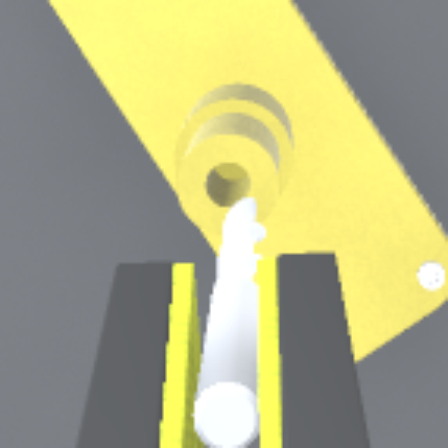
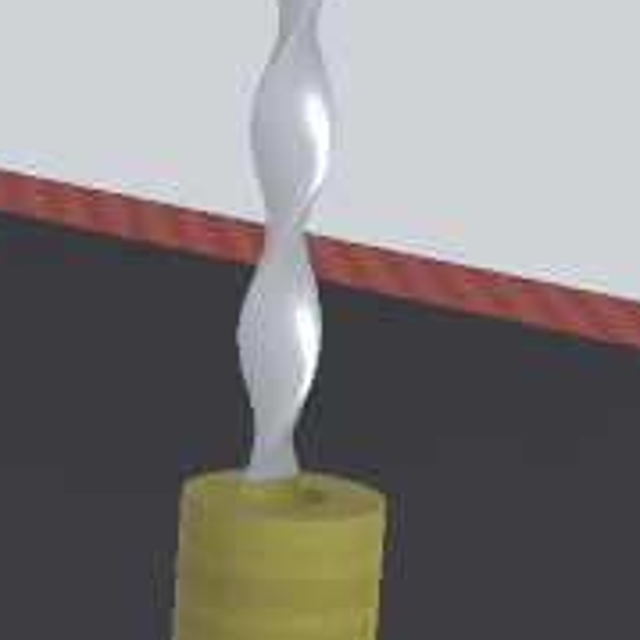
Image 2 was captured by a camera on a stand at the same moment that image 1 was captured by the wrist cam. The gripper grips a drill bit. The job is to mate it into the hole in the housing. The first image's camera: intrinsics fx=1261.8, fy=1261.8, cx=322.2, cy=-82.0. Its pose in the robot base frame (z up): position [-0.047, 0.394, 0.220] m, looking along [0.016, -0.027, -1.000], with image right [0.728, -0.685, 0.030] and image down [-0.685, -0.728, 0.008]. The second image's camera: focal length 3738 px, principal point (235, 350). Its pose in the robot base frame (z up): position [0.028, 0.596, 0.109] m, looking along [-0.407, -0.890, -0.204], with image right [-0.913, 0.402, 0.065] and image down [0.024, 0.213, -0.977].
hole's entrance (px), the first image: (228, 185)
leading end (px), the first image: (245, 216)
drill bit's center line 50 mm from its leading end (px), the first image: (234, 341)
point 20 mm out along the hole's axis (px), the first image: (220, 221)
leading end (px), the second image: (271, 474)
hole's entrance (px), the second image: (283, 494)
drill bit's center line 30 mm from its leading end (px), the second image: (296, 46)
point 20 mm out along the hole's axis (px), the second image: (304, 206)
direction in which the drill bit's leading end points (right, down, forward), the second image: [-0.06, 0.98, 0.20]
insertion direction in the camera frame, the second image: [-0.07, 0.98, 0.20]
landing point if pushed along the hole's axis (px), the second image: (271, 476)
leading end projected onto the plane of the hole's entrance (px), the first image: (245, 216)
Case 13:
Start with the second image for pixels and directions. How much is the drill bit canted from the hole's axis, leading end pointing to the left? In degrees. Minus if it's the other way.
-1
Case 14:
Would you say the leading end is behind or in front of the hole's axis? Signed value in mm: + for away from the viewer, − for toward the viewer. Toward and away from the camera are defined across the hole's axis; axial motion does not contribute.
5
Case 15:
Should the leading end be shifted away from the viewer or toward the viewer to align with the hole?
toward
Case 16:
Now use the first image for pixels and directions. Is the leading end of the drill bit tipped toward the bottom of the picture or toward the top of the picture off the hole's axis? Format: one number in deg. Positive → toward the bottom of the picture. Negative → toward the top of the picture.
0
